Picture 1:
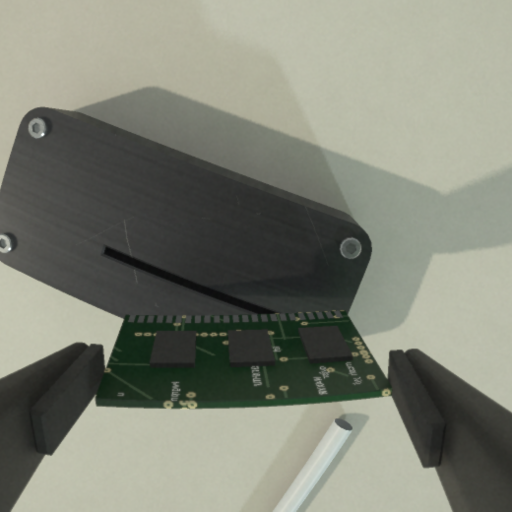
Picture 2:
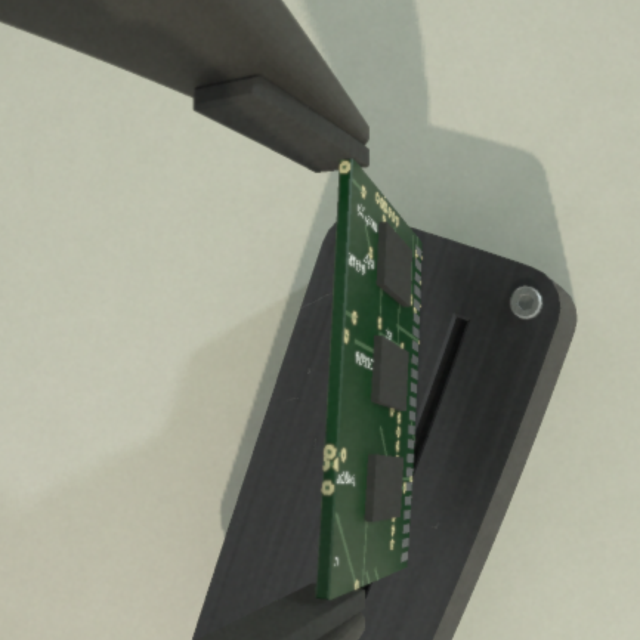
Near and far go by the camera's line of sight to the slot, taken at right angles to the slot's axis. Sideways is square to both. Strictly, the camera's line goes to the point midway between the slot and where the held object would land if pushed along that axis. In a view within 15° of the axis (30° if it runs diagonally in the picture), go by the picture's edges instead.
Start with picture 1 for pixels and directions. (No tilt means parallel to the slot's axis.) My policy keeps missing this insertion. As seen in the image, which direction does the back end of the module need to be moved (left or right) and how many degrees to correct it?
Left, 8.2 degrees

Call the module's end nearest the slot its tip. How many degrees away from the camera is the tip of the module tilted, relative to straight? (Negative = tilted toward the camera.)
-2.5°

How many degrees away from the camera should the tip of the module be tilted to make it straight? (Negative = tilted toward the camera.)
2.5°

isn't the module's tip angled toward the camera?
yes

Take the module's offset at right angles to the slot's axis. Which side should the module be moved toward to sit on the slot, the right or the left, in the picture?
left

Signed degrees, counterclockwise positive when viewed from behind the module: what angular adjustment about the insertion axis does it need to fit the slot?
-20.1
